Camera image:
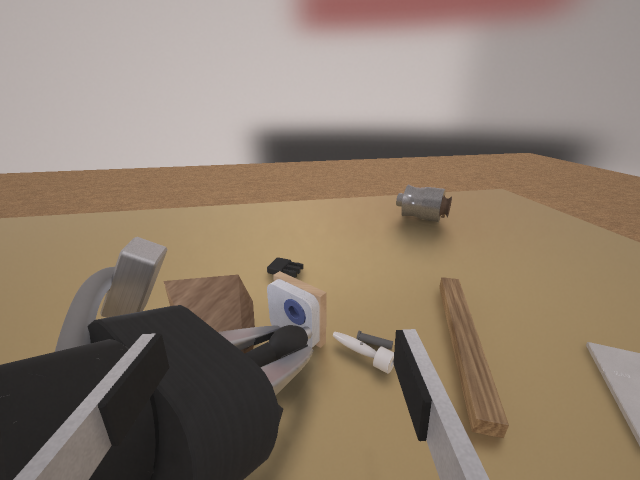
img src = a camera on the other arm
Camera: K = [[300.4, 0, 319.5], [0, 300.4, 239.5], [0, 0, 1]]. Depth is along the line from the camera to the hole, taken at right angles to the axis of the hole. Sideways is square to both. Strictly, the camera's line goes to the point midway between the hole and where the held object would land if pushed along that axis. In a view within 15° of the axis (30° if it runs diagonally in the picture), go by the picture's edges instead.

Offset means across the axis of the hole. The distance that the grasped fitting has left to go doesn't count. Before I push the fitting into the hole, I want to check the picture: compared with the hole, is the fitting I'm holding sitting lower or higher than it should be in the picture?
lower
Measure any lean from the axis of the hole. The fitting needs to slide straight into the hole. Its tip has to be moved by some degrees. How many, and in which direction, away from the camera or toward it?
7.5 degrees, away from the camera.
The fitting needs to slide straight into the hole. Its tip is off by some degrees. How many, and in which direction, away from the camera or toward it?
7.5 degrees, toward the camera.
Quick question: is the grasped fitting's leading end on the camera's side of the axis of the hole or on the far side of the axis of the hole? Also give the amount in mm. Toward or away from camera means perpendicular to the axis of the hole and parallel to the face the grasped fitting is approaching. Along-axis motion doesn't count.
2.8 mm to the camera's side
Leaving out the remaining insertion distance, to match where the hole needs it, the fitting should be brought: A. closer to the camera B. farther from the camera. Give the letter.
B
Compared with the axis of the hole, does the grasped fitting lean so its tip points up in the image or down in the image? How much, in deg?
11.4° down
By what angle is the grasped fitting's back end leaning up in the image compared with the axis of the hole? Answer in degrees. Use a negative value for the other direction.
11.4
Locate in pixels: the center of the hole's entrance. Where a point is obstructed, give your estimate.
(293, 312)
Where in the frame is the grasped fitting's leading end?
(309, 331)
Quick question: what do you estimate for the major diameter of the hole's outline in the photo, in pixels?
14
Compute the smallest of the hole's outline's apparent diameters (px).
8
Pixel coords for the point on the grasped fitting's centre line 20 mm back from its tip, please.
(288, 342)
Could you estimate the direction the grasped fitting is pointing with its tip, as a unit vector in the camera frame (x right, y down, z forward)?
[0.78, -0.26, 0.57]
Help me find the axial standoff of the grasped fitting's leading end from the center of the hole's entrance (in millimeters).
1.1
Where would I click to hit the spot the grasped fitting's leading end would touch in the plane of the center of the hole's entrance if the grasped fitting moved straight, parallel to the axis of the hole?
(310, 330)
